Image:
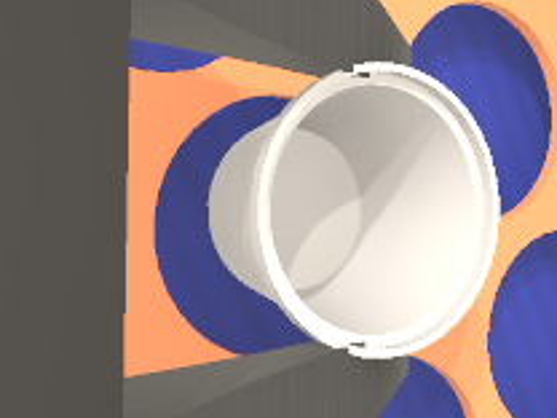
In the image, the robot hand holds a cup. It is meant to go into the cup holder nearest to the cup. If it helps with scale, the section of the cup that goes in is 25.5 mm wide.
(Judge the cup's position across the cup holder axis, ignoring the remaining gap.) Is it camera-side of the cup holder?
No.
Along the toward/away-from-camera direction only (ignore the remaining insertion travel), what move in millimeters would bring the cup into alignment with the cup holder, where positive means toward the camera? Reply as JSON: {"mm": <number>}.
{"mm": 0.8}
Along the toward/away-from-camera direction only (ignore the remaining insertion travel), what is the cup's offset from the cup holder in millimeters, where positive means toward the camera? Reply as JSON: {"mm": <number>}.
{"mm": -0.8}
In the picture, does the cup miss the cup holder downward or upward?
It misses upward in the picture.
